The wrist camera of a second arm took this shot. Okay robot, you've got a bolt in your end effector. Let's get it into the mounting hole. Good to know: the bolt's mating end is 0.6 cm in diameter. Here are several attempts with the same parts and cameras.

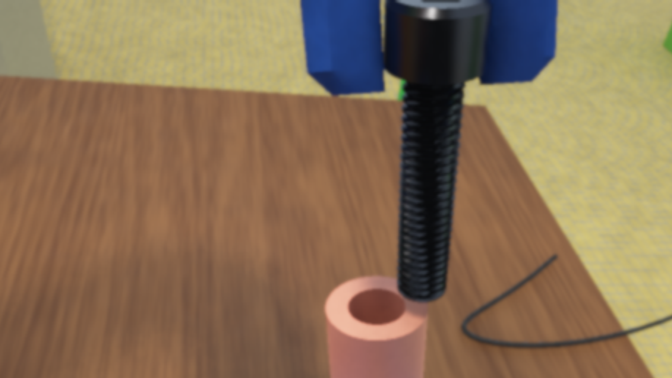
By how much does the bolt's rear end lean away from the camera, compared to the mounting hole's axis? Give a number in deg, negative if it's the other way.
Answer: 0.0

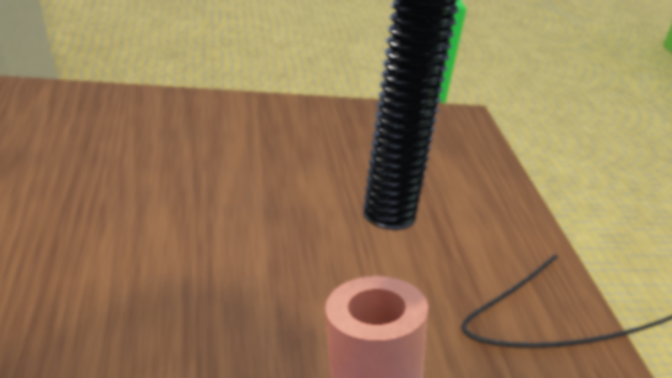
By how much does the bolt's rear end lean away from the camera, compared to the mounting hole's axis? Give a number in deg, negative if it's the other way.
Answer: +1.7

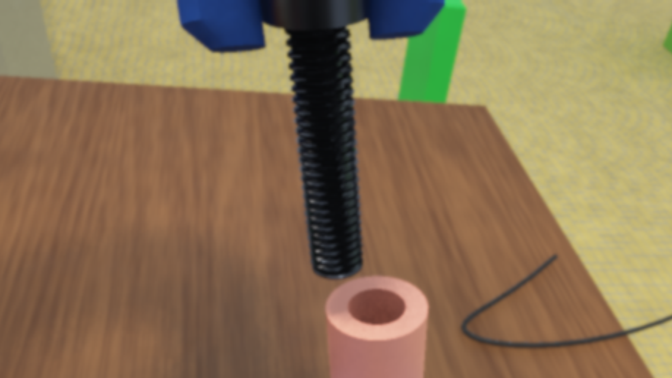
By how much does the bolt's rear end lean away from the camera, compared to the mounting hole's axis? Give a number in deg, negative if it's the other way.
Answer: +3.5

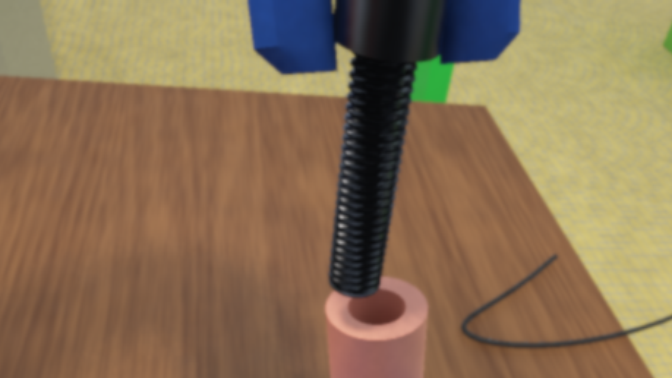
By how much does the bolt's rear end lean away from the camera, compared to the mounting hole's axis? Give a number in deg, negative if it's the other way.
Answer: +1.0

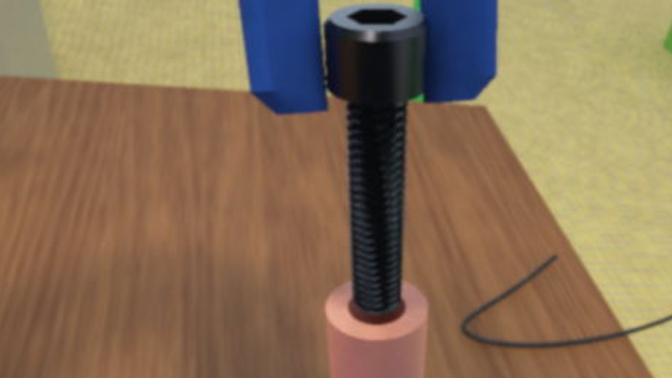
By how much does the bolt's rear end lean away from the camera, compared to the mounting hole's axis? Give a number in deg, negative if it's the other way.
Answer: 0.0

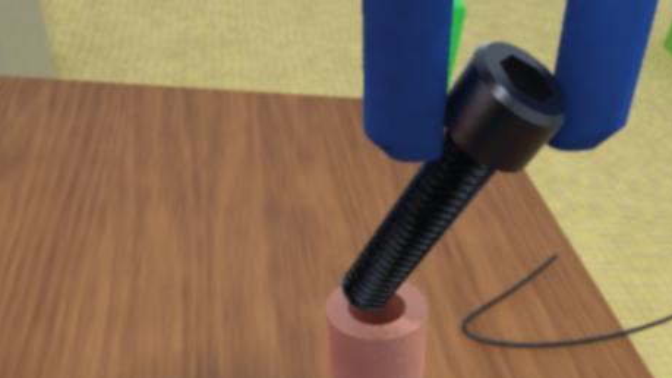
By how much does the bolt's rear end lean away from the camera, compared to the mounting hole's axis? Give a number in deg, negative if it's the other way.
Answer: -14.9

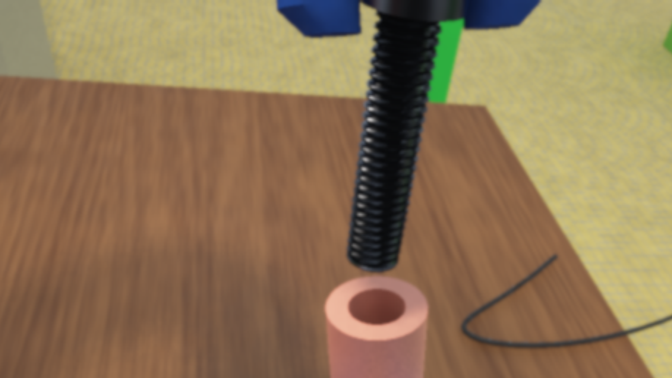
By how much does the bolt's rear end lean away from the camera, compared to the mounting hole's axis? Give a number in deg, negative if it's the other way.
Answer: +2.3

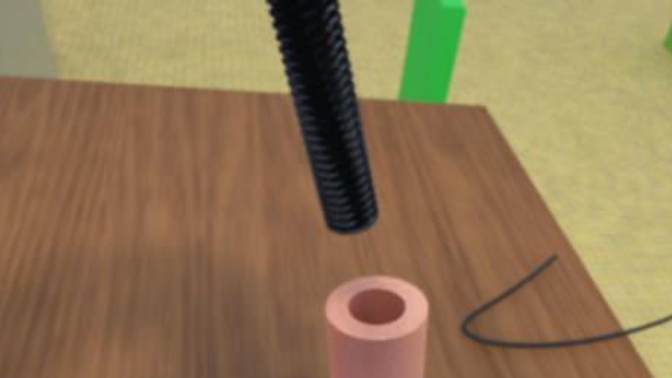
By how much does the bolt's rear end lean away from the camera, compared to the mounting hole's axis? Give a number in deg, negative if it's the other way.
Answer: -4.5
